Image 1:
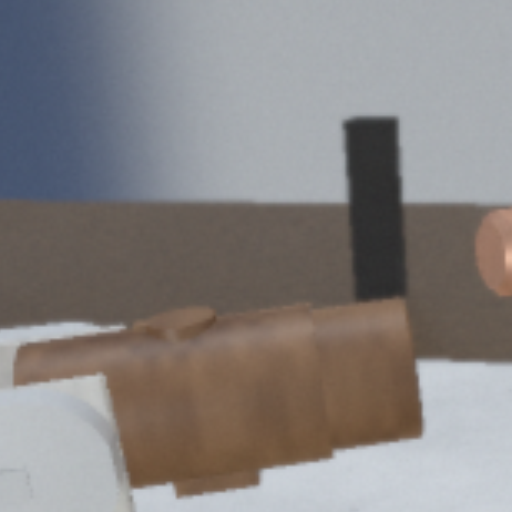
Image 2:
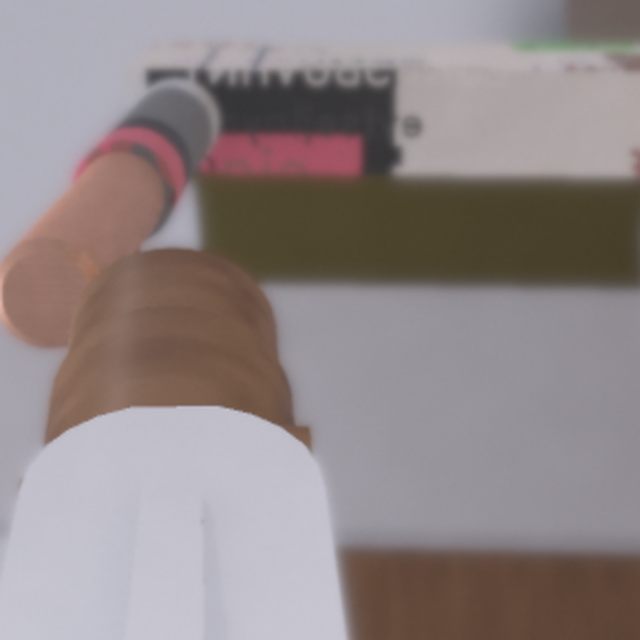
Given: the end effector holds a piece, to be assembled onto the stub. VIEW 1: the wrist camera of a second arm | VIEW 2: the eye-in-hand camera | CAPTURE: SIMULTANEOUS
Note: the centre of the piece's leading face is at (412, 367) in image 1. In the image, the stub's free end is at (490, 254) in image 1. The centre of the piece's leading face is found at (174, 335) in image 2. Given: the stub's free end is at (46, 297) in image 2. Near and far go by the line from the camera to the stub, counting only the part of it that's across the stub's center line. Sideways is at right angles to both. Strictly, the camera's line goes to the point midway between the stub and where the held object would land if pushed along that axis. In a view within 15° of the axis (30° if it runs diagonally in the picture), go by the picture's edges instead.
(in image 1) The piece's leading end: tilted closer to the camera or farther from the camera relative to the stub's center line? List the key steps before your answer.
If it were straight, the piece would be seen about 68° from end-on
It's seen about 86° from end-on
Its rear end leans 86 - 68 = 18° farther from the camera, so its leading end points closer to the camera
So: Closer

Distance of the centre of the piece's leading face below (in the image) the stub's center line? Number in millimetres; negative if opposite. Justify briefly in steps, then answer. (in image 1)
Leading end at (412, 367), stub at (490, 254)
Gap along the axis ≈ 9.5 mm
Pushed straight on, it lands at (491, 353)
Its miss has a component of 97.8 px down in the image
Scale that way ≈ 9.29 px/mm
Offset = 97.8 / 9.29 = 10.5 mm
So: 10.5

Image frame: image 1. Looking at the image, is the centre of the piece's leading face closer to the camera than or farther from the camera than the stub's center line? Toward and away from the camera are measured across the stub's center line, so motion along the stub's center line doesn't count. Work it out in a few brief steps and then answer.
Image 1: leading end at (412, 367), stub at (490, 254)
Image 2: leading end at (174, 335), stub at (46, 297)
Let g be the gap along the axis, d the offset away from image 1's camera, and s the offset downward in image 1
s ≈ 10.5 mm
In image 1 it looks 9.8 mm out along the axis: 0.9 g + 0.44 d - 0.02 s = 9.8
In image 2 it looks 9.1 mm across the axis (right is positive): 0.8 d + 0.6 s = 9.1
Solving: g = 9.4 mm, d = 3.5 mm
So: Farther
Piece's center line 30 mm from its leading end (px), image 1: (131, 409)
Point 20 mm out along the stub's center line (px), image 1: (312, 280)
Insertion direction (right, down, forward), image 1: [0.91, -0.18, 0.37]
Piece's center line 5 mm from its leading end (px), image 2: (173, 373)
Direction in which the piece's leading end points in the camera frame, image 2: [-0.01, -0.59, 0.81]
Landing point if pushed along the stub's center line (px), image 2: (186, 305)

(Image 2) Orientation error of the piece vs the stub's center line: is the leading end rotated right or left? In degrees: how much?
Left, 12 degrees

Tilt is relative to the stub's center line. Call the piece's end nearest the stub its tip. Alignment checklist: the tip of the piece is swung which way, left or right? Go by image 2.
left
